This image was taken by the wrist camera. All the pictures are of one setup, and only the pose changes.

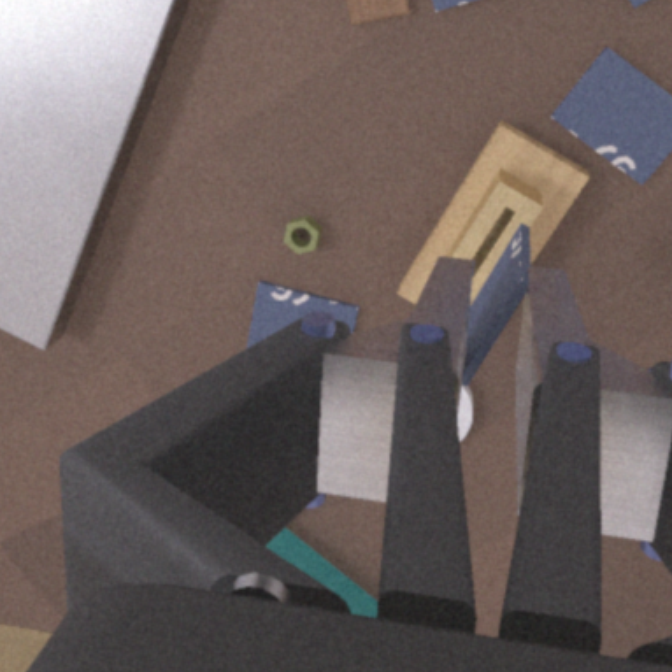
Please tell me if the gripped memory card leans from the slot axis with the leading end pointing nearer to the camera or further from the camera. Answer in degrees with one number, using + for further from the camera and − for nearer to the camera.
0
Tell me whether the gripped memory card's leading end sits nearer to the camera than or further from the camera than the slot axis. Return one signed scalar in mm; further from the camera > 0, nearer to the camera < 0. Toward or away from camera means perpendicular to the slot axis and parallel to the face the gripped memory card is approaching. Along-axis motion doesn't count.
-6.4
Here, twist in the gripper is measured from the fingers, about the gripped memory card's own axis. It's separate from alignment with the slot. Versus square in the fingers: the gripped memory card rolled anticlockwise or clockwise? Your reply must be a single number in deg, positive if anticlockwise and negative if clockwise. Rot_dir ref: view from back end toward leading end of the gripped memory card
-24
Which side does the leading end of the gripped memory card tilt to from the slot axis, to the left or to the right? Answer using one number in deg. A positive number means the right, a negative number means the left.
0
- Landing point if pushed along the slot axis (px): [500, 226]

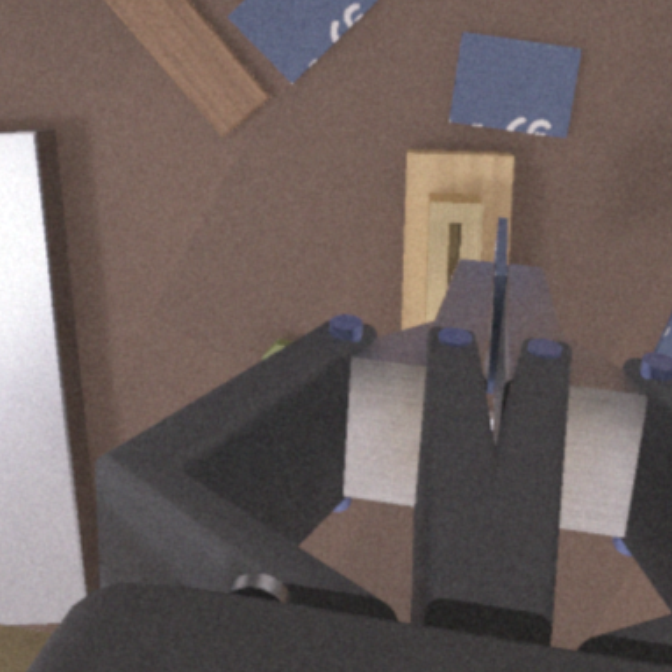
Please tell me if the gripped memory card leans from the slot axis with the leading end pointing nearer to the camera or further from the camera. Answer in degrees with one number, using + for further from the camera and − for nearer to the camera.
-4
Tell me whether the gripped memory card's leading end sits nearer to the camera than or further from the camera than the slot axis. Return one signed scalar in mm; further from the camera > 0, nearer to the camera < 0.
-3.5
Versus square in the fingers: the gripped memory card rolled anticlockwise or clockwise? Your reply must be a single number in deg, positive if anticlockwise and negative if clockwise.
0
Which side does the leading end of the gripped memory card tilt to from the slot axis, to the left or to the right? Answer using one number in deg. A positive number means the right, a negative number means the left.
9
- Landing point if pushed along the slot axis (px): [489, 247]
